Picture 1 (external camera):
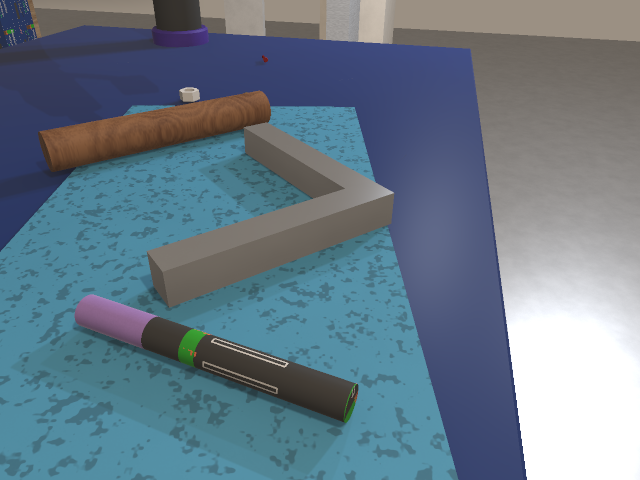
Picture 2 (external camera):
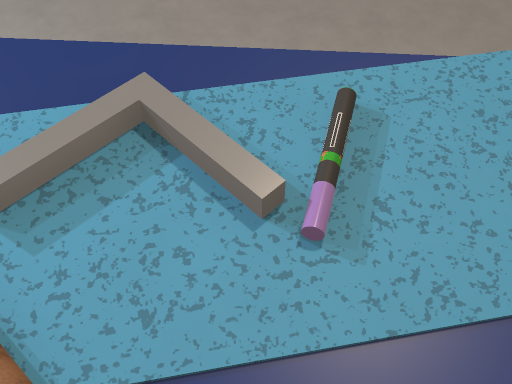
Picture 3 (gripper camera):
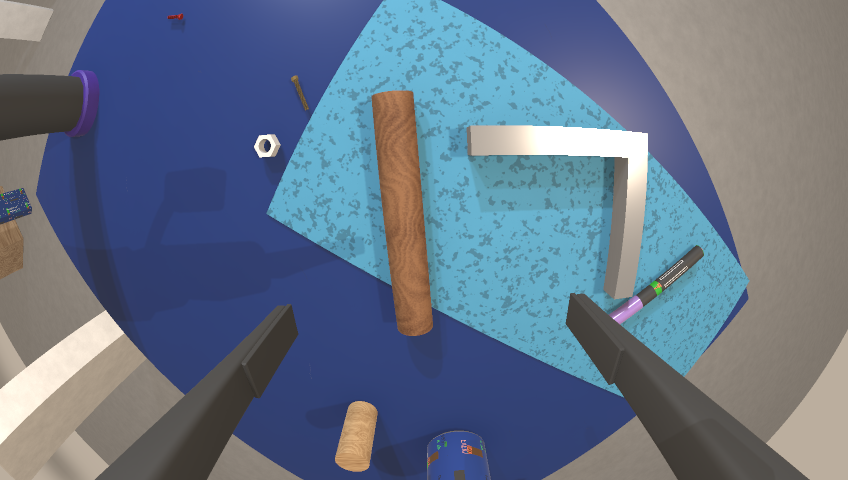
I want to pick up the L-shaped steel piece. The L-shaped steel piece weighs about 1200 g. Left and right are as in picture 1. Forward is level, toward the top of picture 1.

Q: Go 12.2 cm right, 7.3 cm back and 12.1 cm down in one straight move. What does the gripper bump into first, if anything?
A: Nothing
